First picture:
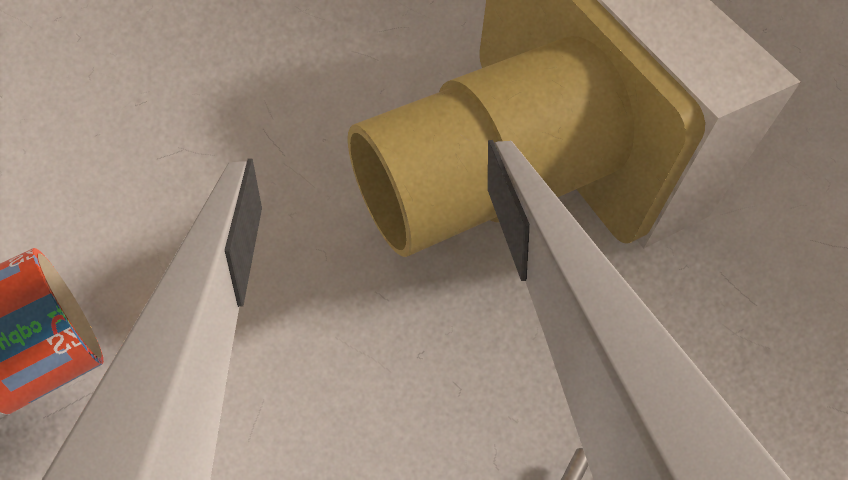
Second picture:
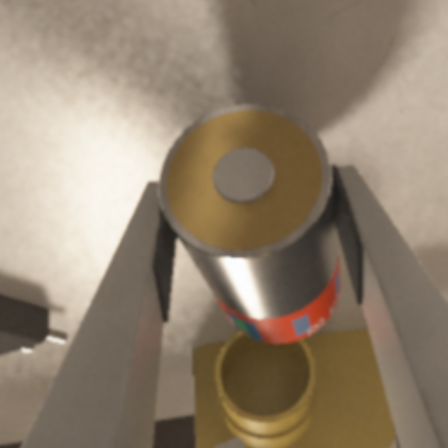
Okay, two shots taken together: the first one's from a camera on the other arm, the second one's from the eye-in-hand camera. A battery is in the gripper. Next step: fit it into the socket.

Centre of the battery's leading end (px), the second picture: (279, 284)
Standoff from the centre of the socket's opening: 81.7 mm
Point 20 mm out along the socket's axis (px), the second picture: (264, 358)
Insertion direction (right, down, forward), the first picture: [0.88, -0.39, 0.27]
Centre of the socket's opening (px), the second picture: (265, 371)
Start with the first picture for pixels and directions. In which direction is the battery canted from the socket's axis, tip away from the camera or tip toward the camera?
Away
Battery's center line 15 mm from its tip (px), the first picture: (9, 336)
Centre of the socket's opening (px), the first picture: (377, 192)
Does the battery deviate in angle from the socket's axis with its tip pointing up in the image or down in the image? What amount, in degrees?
Up, 5.0°
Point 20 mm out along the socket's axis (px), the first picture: (308, 220)
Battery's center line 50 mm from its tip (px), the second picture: (252, 202)
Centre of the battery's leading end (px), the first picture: (70, 305)
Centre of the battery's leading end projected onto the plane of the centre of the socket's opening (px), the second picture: (280, 358)
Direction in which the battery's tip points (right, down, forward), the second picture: [0.08, 0.36, 0.93]
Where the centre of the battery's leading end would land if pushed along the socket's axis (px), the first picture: (367, 185)
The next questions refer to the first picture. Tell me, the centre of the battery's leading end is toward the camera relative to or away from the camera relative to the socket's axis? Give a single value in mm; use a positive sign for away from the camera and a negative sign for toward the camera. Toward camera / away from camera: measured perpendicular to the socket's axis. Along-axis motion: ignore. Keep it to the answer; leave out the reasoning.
7.2
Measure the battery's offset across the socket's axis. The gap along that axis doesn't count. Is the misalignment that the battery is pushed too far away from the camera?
Yes
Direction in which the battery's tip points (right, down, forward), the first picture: [0.82, -0.47, 0.32]
